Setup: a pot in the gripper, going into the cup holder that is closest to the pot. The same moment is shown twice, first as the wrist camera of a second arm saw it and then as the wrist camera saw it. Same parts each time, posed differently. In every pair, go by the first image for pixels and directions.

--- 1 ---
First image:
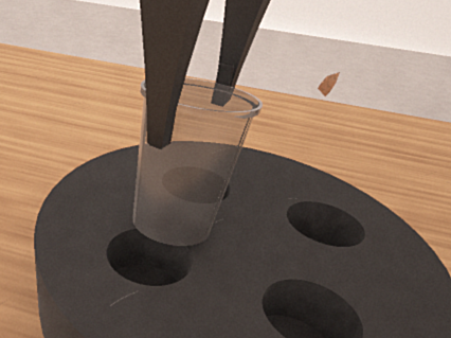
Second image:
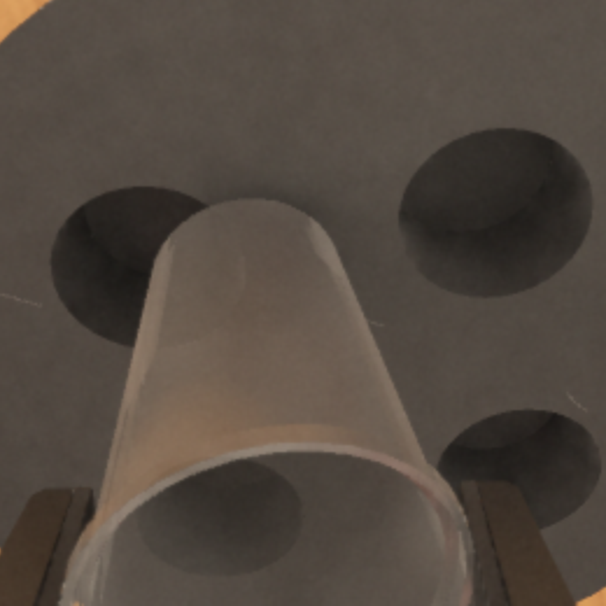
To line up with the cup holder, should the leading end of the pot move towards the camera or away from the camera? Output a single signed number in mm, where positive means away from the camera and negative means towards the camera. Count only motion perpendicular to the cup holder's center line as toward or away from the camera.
-16.0
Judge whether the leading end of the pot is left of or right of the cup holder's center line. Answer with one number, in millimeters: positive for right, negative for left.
6.0
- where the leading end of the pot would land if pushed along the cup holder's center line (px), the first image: (169, 232)

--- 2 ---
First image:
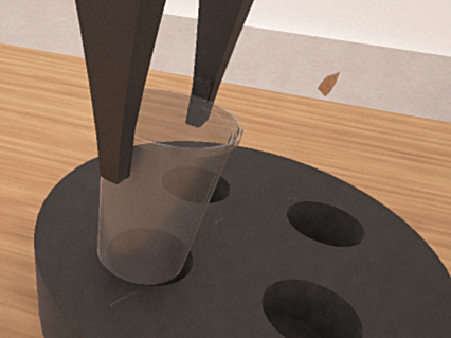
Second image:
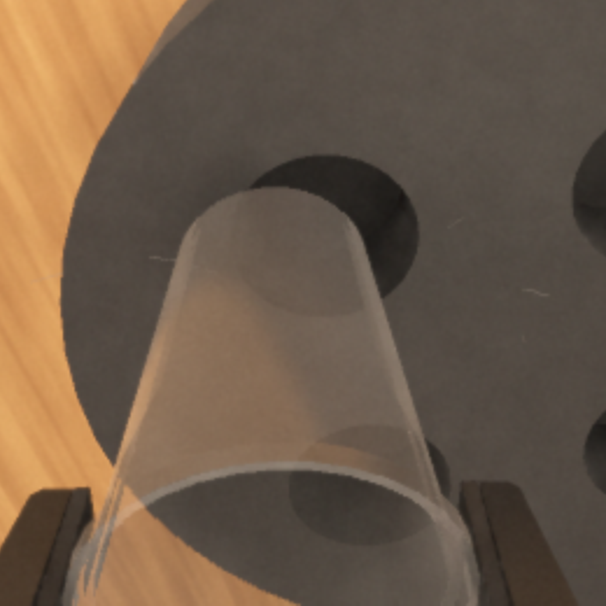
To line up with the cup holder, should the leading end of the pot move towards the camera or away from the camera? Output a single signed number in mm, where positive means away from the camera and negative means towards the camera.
8.2
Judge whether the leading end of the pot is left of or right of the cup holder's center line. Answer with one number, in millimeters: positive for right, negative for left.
-3.3
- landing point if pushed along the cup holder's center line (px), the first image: (138, 267)

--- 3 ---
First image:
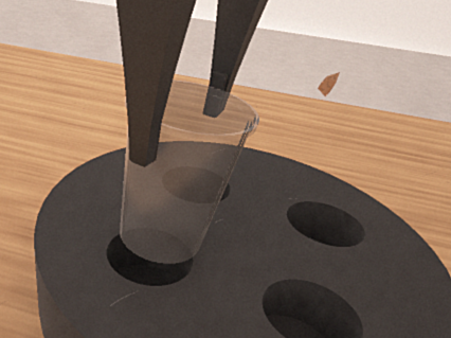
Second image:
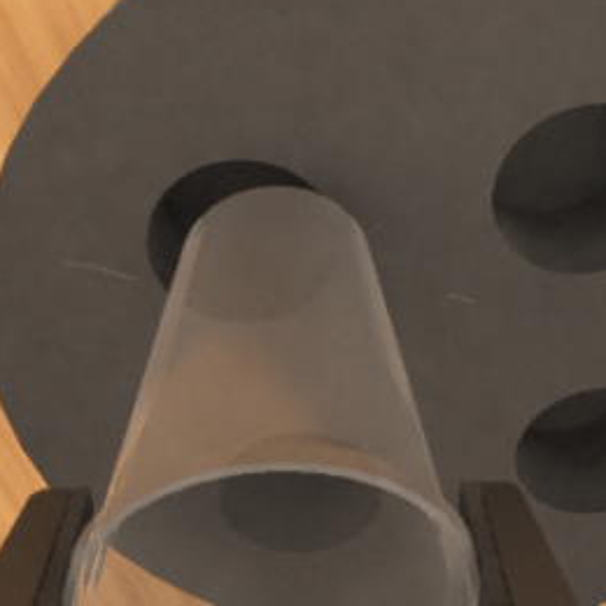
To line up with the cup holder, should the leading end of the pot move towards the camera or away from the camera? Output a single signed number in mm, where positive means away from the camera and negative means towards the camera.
-5.3
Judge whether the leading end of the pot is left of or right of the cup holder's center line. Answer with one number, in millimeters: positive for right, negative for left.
2.6
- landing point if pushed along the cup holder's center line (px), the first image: (157, 247)

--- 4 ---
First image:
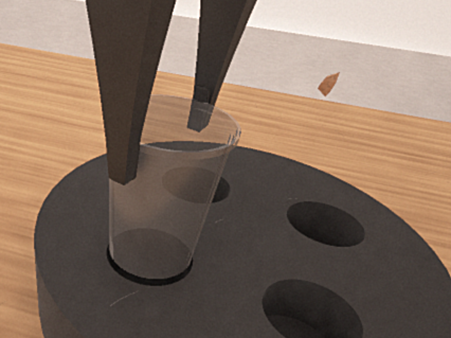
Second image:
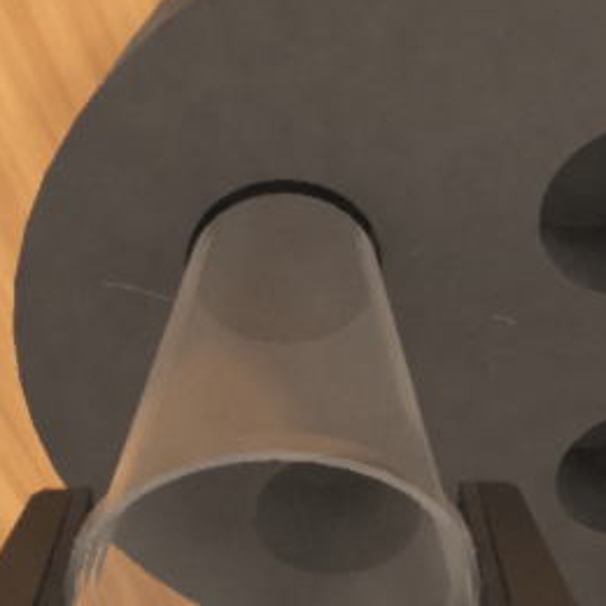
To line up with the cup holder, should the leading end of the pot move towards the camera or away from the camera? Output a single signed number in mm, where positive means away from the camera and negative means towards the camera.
0.0
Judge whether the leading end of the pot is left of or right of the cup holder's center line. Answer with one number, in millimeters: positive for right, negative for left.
0.0
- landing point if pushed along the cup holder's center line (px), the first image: (149, 254)

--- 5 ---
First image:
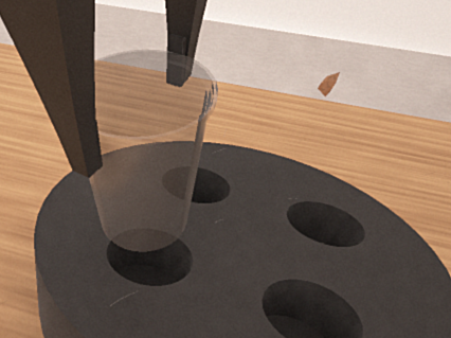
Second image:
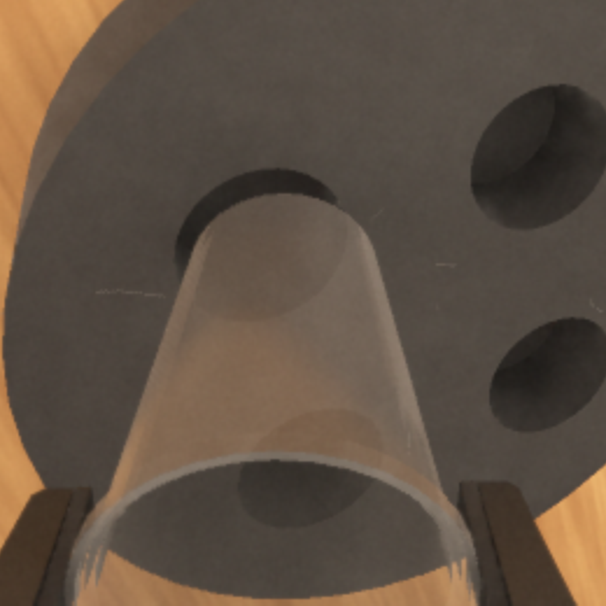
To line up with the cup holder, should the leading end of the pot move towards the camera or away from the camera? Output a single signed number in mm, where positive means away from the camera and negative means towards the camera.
-2.3
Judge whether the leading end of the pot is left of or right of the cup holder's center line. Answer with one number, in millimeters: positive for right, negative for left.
-4.4
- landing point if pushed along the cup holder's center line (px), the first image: (138, 249)
